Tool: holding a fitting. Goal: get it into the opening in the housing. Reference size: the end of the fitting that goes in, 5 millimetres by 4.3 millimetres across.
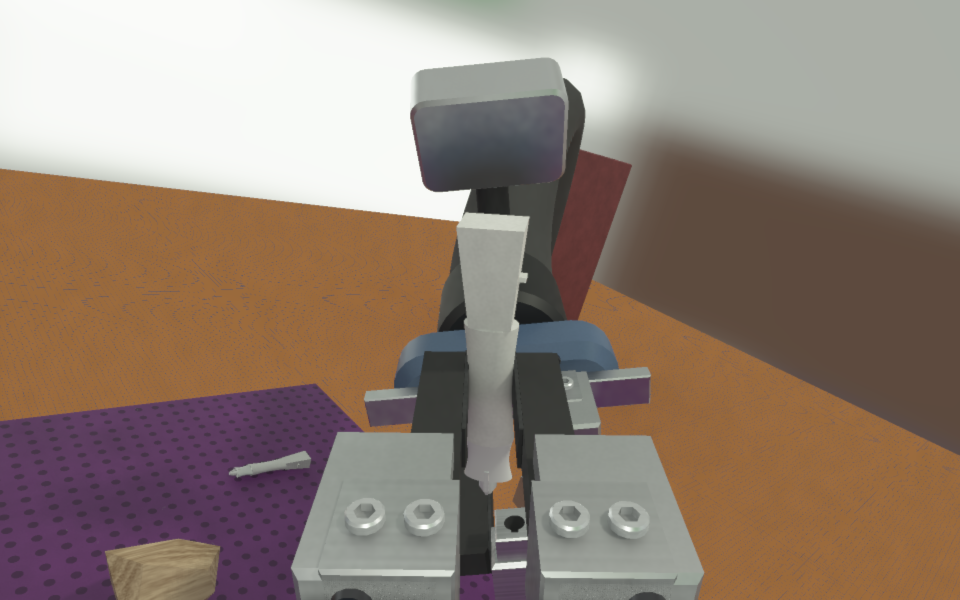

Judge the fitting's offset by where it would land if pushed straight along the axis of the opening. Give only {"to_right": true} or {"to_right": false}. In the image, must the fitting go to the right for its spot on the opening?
{"to_right": true}
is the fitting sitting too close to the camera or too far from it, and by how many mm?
too far from the camera, 6.3 mm
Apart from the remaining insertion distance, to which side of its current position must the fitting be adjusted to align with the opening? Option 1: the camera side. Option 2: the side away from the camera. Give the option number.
1
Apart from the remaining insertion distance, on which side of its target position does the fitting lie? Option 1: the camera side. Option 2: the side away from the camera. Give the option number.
2
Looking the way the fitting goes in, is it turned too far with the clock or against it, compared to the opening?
With it
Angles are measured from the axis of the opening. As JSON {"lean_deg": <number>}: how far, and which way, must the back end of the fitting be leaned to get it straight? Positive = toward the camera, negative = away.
{"lean_deg": -4}
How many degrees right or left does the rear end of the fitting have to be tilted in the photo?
6° left.
